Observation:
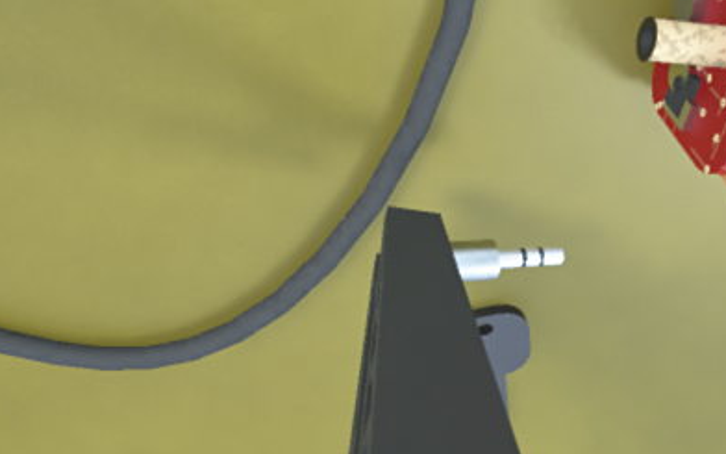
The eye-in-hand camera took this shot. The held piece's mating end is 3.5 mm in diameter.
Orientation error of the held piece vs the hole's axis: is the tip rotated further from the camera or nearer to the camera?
Further

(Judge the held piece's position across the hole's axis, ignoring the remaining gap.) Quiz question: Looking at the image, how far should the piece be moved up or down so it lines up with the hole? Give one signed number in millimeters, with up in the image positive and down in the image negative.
+39.3 mm

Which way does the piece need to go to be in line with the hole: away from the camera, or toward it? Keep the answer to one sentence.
It needs to go toward the camera.

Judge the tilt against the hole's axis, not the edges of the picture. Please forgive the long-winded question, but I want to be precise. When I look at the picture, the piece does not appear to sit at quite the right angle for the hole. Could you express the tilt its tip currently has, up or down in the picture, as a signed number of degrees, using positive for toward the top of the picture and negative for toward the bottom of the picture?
+5°

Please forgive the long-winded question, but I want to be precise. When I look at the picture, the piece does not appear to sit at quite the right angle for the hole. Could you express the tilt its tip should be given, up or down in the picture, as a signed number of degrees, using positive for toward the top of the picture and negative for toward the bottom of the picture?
-5°
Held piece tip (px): [561, 254]
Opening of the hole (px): [646, 39]
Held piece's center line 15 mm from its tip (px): [487, 259]
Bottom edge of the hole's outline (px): [645, 51]
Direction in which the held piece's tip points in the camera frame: [0.97, -0.05, 0.23]
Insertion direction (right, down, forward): [0.98, 0.05, 0.19]
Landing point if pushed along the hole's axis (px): [581, 255]
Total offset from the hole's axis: 43.4 mm
